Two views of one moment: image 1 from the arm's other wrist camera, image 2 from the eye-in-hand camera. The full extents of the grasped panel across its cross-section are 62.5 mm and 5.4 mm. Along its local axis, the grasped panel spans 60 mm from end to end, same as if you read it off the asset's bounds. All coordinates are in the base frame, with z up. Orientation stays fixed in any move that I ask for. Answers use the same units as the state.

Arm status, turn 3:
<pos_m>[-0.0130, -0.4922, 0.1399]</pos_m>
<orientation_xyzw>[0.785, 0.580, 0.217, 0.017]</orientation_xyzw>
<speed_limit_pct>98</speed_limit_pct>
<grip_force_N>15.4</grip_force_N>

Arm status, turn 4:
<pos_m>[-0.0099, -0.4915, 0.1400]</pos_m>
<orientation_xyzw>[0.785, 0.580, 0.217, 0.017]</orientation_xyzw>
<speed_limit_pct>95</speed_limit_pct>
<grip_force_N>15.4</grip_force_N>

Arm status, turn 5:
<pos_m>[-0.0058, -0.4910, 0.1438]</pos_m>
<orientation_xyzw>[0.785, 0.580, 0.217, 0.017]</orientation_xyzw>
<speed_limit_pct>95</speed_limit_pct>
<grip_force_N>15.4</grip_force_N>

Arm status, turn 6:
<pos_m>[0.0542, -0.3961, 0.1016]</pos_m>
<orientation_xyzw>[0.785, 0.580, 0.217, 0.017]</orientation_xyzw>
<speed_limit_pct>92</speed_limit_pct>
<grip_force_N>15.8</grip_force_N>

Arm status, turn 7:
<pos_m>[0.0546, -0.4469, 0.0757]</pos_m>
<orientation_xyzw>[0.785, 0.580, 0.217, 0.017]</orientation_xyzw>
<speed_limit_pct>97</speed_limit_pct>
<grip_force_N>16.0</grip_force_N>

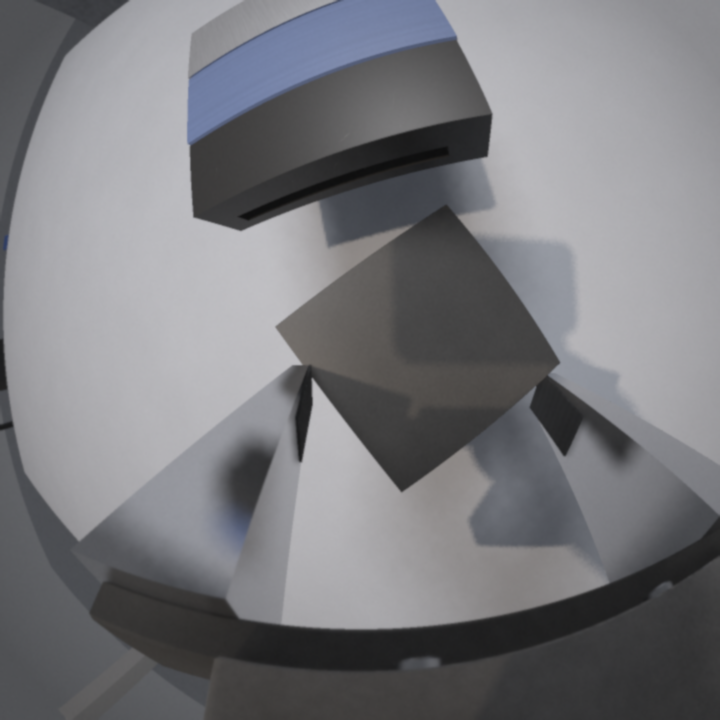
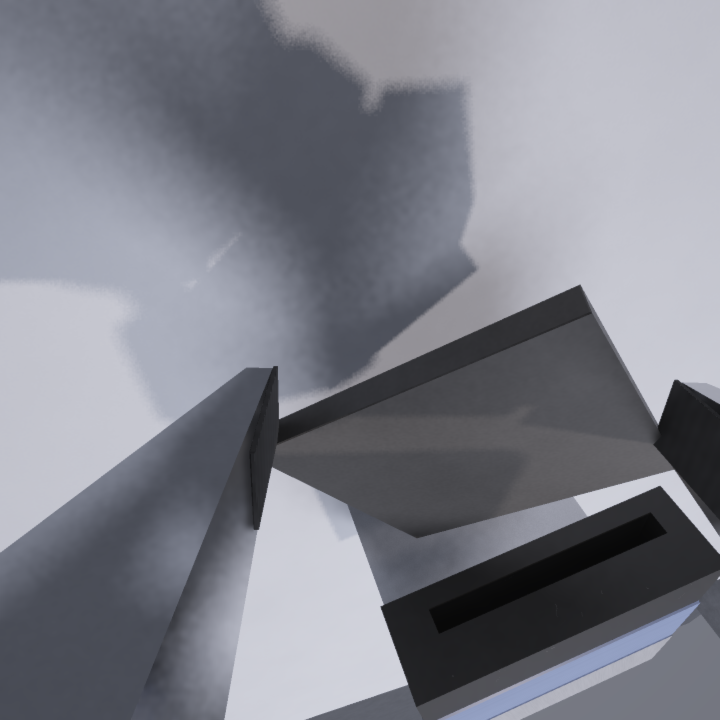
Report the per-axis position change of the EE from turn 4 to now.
[0.0645, 0.0446, -0.0643]
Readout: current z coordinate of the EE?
0.0757 m
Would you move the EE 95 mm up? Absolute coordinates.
[0.0546, -0.4469, 0.1707]
